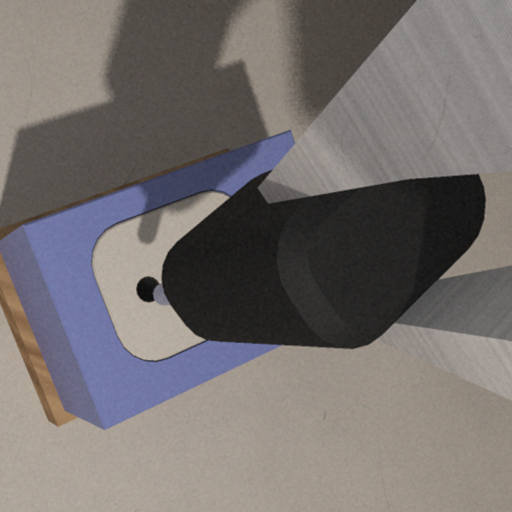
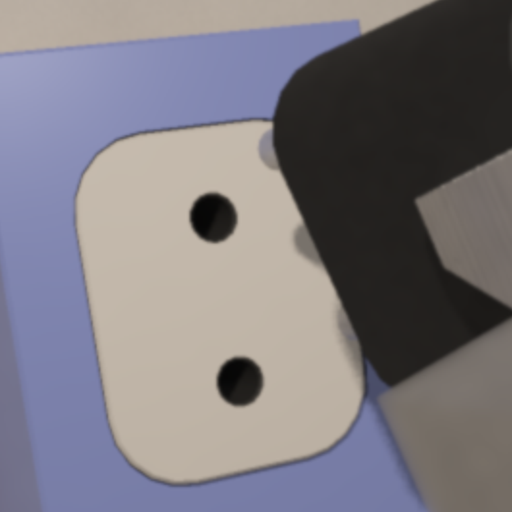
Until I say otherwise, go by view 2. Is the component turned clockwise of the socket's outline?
No.
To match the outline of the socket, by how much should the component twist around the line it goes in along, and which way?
Clockwise, 17°.
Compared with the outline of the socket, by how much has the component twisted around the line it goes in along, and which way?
Anticlockwise, 17°.
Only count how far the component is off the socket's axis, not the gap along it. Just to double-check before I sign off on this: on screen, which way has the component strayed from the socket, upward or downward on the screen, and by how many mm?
Upward, 5.6 mm
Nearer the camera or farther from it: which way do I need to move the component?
Nearer the camera.
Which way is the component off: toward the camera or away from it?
Away from the camera, 2.5 mm.
